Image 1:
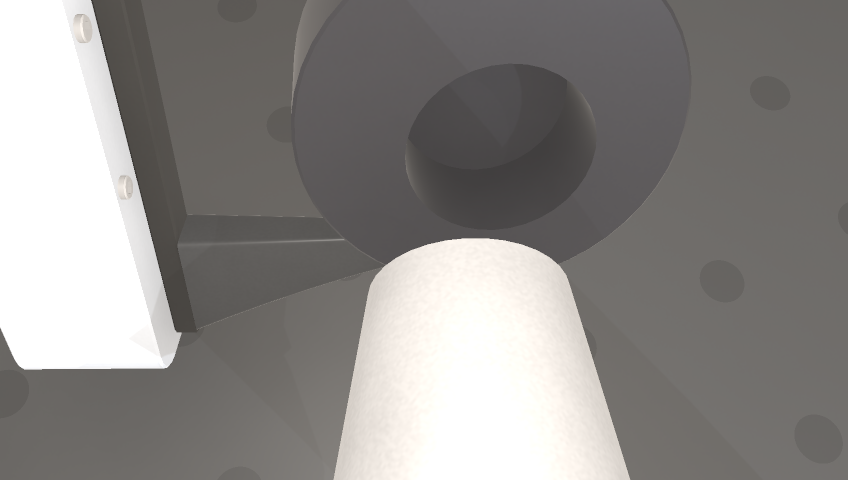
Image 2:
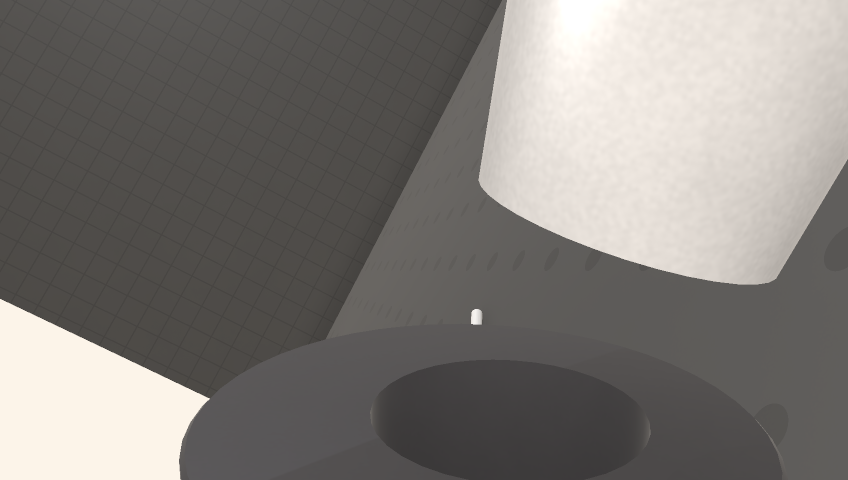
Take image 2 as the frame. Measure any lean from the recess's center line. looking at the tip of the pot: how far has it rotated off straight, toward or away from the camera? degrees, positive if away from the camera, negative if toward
+2°
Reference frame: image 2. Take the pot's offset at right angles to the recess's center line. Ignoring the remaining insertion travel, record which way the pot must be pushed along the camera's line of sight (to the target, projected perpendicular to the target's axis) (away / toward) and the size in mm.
Away, 7.6 mm
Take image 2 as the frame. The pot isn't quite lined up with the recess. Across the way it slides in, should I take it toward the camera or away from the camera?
away
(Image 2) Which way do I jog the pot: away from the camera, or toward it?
away
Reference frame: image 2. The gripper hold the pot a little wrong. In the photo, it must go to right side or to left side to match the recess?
Left side
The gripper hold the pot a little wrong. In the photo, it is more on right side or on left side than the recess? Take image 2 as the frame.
Right side
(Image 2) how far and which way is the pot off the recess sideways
12.7 mm right
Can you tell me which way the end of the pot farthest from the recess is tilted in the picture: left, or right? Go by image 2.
Right
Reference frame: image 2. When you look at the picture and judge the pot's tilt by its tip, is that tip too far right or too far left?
The tip is too far left.
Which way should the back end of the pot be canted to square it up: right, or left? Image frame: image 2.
It should be canted left.
